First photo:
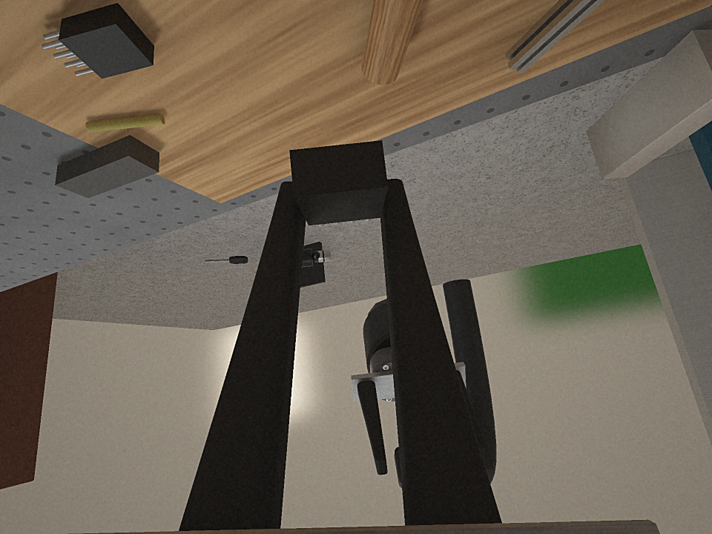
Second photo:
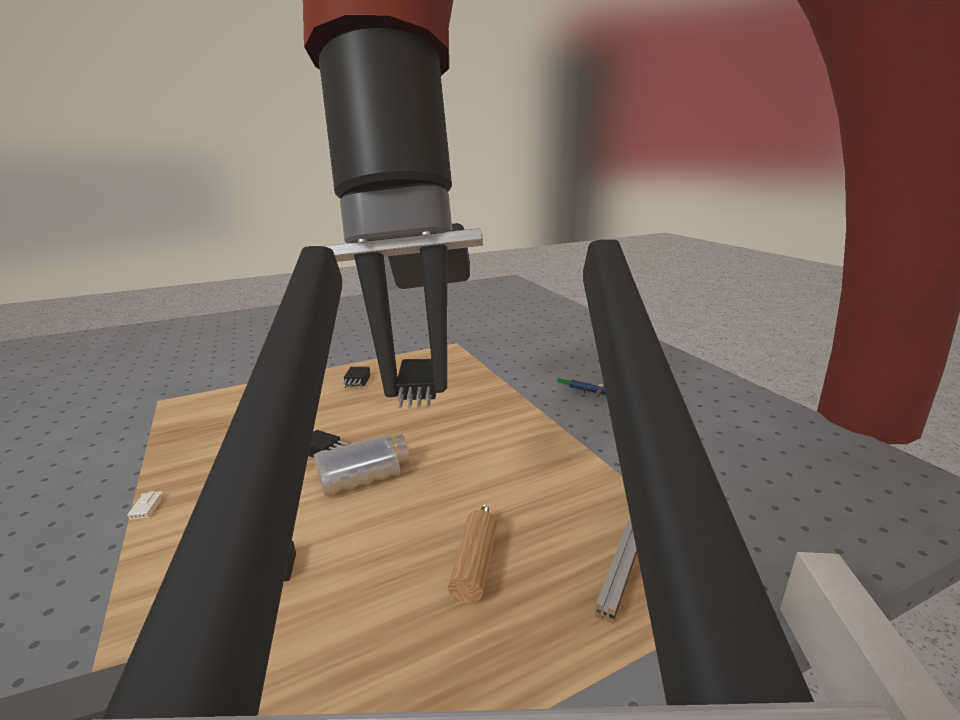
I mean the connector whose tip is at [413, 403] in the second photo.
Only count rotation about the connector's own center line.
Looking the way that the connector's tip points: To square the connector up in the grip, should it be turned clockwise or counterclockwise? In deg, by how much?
clockwise, 5°

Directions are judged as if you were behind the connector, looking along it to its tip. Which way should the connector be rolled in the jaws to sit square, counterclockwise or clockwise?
clockwise
